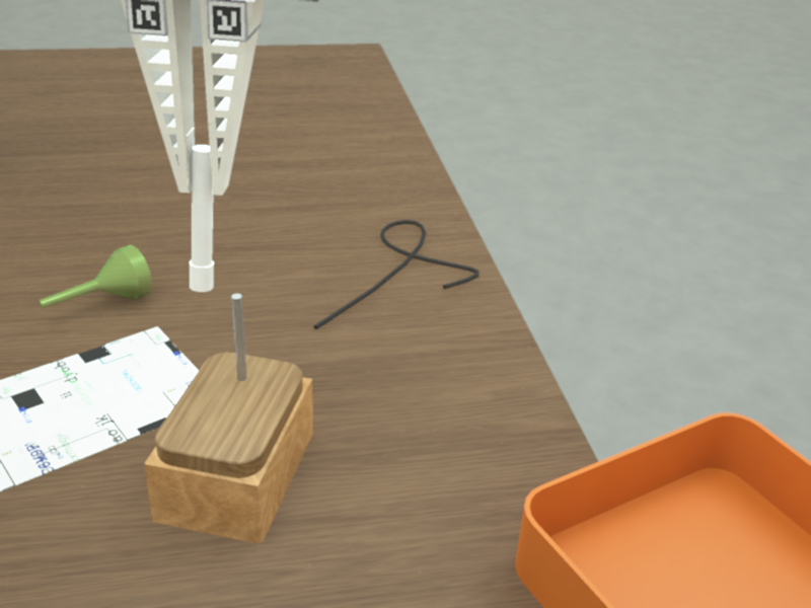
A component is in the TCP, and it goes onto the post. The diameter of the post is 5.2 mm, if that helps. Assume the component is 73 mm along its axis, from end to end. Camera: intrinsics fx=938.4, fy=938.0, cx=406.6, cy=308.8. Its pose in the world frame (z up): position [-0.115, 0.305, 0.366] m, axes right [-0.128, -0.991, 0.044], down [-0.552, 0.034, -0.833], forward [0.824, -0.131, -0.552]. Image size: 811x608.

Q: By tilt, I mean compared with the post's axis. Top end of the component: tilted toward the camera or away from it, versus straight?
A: Away

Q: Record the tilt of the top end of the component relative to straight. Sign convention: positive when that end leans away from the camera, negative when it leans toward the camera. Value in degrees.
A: 6°

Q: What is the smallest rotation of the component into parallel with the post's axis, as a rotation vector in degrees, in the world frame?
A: [-5, -6, 0]

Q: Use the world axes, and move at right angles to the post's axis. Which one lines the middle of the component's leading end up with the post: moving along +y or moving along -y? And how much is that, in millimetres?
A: -y, 17.4 mm

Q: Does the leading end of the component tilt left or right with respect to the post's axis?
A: left

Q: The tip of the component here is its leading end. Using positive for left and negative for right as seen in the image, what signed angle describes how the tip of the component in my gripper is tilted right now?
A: 5°

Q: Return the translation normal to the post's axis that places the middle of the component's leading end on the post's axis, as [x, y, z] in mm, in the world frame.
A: [-0.8, -17.4, 0.0]

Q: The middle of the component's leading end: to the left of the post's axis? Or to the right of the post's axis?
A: left

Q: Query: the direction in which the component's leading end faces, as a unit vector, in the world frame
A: [-0.11, 0.08, -0.99]

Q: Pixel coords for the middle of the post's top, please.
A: [236, 296]

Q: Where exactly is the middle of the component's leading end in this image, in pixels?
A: [201, 287]

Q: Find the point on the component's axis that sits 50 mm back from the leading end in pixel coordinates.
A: [202, 193]

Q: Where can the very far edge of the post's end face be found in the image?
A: [236, 293]

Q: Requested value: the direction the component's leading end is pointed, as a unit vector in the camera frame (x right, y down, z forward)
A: [-0.11, 0.89, 0.44]

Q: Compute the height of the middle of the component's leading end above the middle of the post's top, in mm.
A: 5.6 mm

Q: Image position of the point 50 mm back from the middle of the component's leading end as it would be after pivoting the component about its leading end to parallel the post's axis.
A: [193, 198]

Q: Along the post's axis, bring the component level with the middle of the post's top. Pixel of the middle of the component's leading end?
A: [202, 296]
